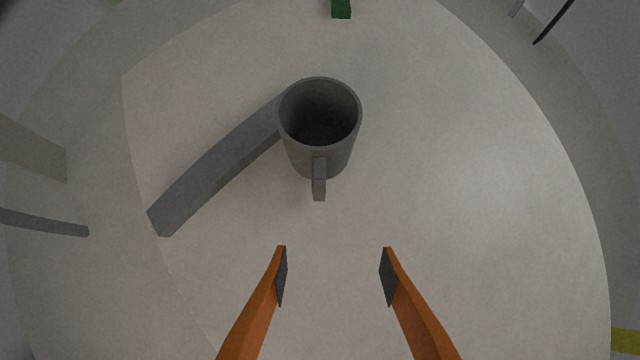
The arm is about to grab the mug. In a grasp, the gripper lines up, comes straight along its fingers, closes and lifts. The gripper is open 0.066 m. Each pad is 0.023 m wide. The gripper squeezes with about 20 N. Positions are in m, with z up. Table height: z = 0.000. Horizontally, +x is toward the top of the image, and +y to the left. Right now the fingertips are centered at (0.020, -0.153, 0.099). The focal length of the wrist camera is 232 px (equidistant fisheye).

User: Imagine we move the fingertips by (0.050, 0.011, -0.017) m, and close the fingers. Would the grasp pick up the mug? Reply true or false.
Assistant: false
